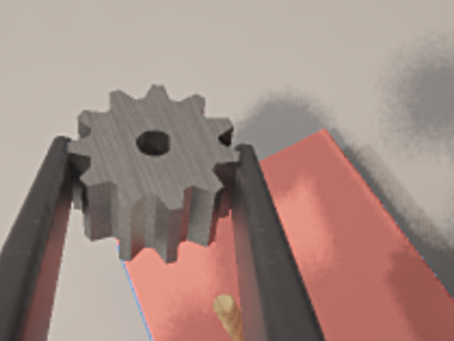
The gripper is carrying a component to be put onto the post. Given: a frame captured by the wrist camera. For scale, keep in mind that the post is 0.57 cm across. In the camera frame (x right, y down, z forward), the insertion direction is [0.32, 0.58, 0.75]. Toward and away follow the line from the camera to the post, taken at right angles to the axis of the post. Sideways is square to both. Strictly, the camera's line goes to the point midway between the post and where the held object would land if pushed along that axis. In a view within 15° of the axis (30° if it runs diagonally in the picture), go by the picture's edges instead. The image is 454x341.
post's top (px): (223, 303)
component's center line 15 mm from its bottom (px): (153, 150)
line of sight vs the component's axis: 39°
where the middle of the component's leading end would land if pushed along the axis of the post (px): (212, 301)
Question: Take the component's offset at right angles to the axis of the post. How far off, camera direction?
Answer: 2 mm too far from the camera.
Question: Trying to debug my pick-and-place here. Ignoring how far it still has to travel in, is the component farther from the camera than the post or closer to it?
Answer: Farther
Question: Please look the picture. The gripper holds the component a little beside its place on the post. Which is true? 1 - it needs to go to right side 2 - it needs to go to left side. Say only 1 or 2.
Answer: 1
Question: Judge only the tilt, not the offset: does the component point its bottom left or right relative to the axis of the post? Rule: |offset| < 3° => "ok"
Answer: left
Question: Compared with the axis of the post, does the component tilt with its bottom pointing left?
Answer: yes
